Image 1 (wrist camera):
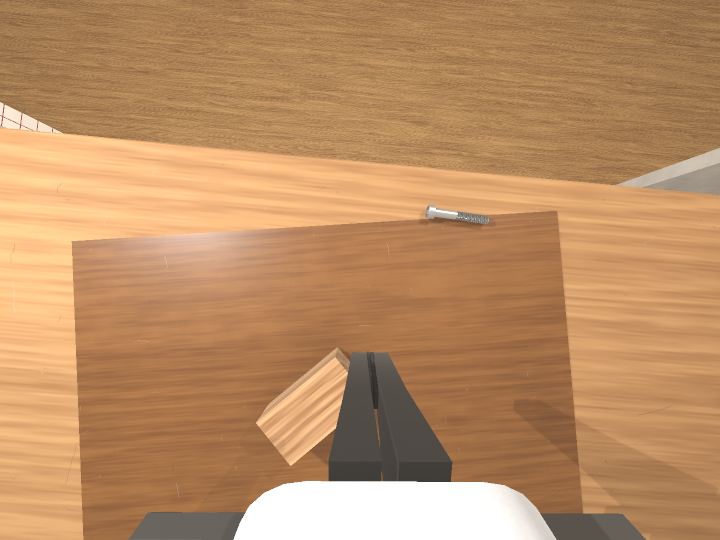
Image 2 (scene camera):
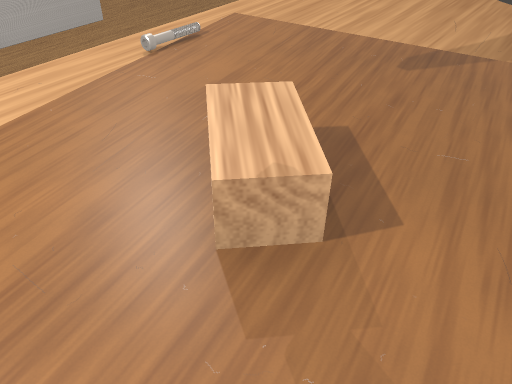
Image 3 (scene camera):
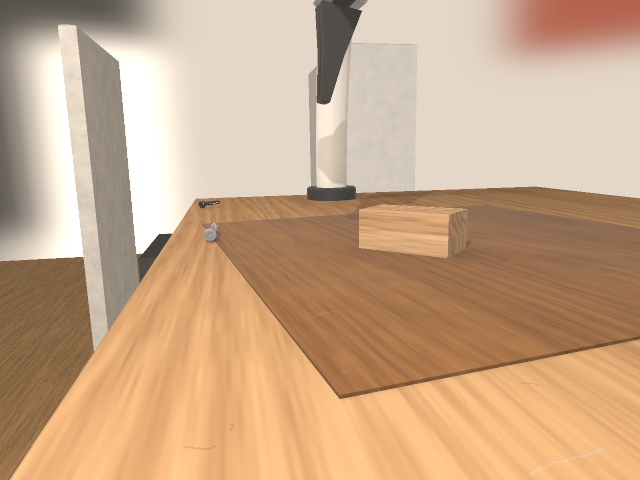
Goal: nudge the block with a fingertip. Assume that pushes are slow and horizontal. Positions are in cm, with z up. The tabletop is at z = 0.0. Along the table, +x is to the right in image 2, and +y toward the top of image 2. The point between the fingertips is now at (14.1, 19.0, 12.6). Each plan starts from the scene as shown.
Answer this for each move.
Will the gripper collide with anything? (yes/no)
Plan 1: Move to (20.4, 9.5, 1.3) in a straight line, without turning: yes
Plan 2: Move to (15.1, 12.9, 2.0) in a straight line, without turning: yes
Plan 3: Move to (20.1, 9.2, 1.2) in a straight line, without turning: yes
